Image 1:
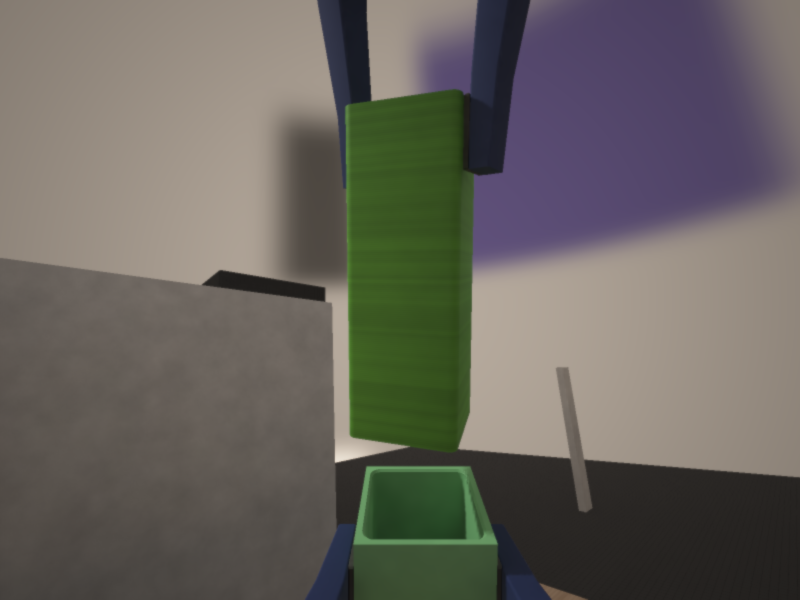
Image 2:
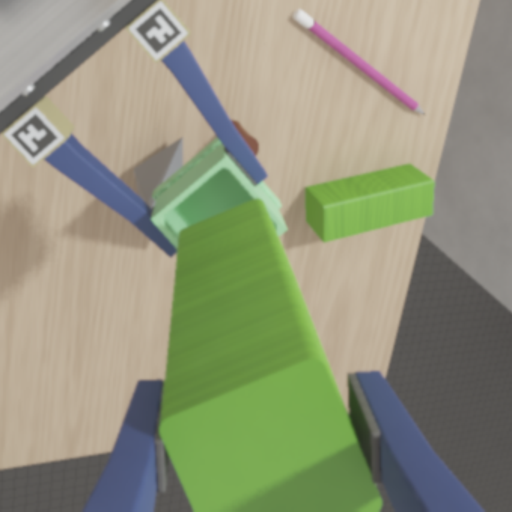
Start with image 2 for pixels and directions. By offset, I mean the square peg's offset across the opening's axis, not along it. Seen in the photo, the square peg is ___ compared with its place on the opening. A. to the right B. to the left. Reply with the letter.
A

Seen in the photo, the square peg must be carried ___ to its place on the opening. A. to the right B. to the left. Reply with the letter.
B

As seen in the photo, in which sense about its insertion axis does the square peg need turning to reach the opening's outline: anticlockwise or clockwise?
anticlockwise

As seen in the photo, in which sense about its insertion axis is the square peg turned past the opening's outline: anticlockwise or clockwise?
clockwise

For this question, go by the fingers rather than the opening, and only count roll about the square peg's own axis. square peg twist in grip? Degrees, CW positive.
-20°

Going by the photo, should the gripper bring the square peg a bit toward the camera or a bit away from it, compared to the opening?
A bit toward the camera, 3.2 mm.

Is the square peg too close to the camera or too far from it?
Too far

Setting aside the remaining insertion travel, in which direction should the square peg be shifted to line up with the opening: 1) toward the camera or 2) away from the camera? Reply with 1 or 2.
1
